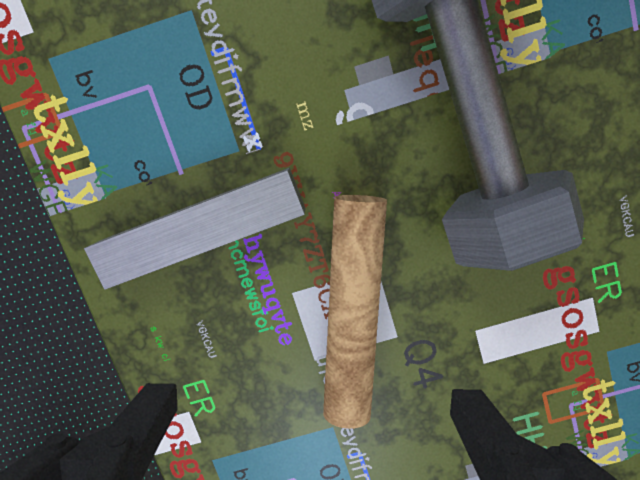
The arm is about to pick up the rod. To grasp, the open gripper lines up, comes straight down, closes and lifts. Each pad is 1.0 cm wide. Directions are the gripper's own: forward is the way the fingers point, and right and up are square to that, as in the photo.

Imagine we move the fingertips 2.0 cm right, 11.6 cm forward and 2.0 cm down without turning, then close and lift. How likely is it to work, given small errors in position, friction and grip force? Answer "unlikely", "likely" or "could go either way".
unlikely

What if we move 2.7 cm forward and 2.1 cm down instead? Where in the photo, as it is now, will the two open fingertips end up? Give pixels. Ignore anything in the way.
(199, 410) and (428, 414)

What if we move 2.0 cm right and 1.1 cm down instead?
(241, 430) and (510, 435)

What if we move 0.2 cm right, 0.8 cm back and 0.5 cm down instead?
(176, 426) and (461, 431)

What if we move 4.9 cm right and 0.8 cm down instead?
(330, 423) and (599, 428)

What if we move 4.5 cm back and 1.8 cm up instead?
(115, 431) and (510, 438)

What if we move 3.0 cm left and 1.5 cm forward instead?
(105, 372) and (355, 377)

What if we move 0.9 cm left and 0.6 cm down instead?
(149, 414) and (420, 419)

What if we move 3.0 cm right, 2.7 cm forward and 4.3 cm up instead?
(277, 248) and (523, 253)
